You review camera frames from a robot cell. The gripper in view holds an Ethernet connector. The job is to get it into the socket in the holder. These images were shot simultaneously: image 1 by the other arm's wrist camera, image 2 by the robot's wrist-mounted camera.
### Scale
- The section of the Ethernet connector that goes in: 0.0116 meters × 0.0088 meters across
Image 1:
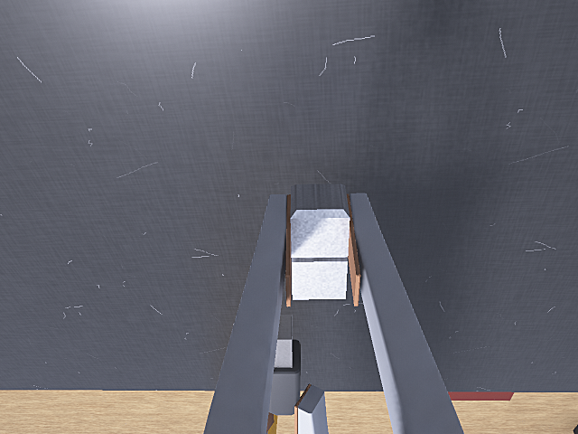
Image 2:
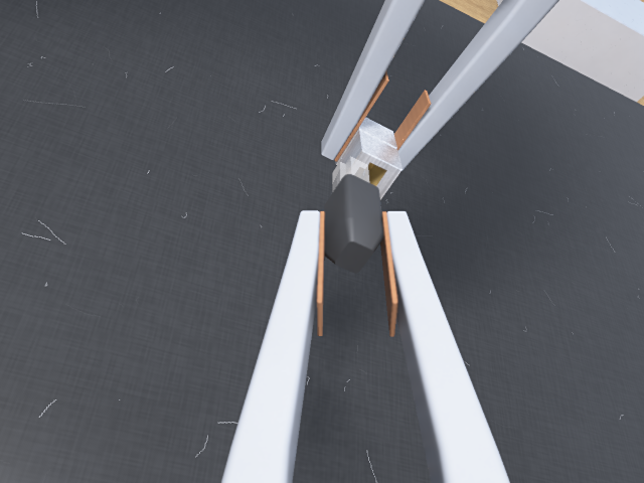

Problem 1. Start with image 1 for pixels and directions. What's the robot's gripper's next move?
Shift the Ethernet connector 12.3 mm to the right and 5.7 mm further from the camera. Then slide it straight in.
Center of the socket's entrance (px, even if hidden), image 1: (318, 281)
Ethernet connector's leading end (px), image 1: (282, 326)
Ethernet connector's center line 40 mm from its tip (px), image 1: (283, 397)
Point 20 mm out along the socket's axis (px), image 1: (317, 323)
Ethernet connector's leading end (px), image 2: (350, 173)
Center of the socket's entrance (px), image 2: (369, 179)
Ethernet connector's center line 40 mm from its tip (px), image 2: (353, 246)
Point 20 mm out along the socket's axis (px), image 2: (374, 209)
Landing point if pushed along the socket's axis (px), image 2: (348, 152)
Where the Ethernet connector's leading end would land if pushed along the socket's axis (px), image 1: (281, 293)
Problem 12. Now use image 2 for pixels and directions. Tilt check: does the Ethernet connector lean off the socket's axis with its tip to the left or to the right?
Right
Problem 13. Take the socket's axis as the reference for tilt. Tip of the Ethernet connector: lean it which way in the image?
Left
